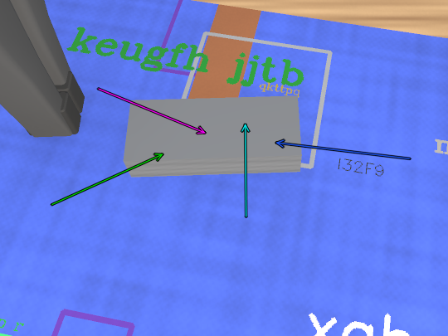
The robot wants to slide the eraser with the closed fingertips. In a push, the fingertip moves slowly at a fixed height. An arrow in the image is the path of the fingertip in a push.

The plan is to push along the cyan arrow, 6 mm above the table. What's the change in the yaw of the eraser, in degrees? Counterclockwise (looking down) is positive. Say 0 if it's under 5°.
38
